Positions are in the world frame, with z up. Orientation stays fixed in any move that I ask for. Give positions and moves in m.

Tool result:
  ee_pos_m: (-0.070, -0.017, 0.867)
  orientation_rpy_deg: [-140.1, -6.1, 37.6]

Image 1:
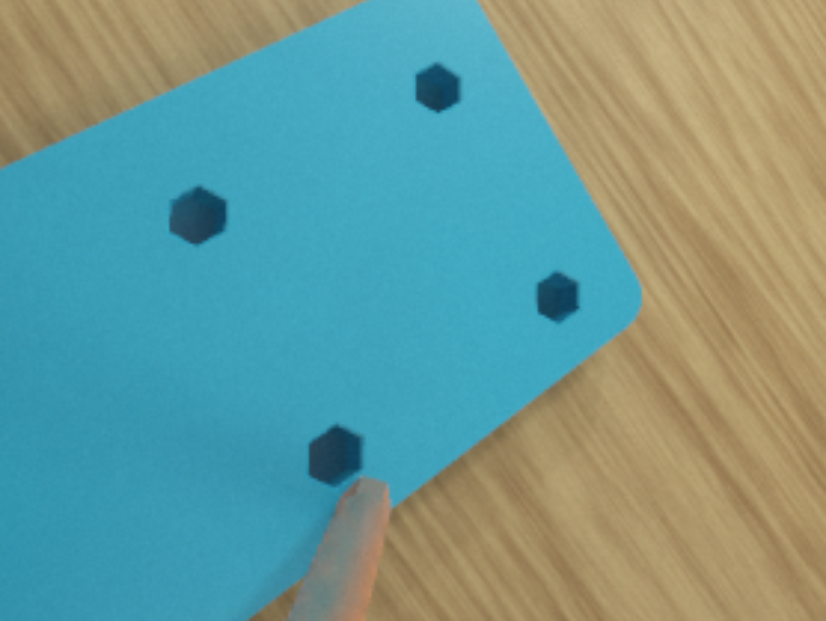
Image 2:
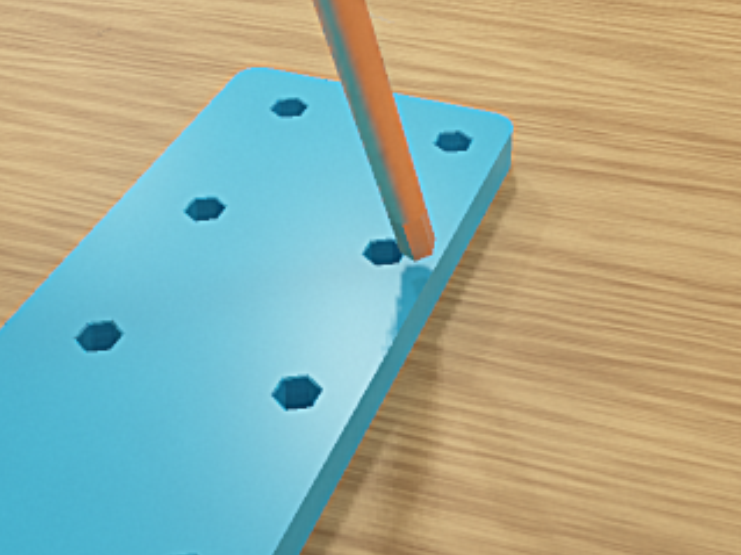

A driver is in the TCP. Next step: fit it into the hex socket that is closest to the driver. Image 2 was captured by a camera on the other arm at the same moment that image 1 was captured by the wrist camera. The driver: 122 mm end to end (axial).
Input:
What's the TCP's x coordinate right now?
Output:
-0.070 m
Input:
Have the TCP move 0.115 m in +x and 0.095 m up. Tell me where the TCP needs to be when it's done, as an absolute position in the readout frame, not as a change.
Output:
(0.045, -0.017, 0.962)
